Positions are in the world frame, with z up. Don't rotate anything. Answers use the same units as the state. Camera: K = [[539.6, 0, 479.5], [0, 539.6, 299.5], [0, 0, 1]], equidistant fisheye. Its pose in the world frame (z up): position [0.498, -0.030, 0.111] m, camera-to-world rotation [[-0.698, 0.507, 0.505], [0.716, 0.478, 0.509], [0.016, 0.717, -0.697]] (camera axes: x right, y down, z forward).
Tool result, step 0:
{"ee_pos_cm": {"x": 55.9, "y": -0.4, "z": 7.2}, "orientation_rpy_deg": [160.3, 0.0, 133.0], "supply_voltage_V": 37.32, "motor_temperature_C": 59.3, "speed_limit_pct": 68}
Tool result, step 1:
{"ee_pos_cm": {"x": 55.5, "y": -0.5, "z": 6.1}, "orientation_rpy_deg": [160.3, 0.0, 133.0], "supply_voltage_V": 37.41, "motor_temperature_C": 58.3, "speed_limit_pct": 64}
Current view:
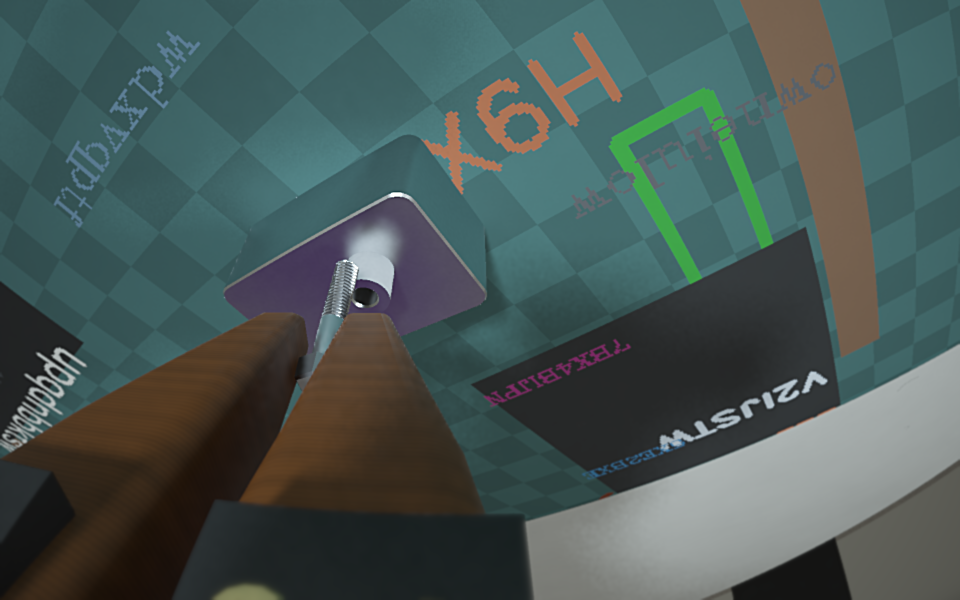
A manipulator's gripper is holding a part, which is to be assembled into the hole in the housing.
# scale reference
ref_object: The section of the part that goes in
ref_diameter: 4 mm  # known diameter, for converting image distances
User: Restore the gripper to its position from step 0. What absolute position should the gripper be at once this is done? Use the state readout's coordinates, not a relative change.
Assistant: {"x": 55.9, "y": -0.4, "z": 7.2}

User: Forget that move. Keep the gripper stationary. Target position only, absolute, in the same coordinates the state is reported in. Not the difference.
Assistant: {"x": 55.5, "y": -0.5, "z": 6.1}

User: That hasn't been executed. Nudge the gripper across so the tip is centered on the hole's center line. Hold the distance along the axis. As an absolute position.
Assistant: {"x": 56.1, "y": 0.2, "z": 6.1}
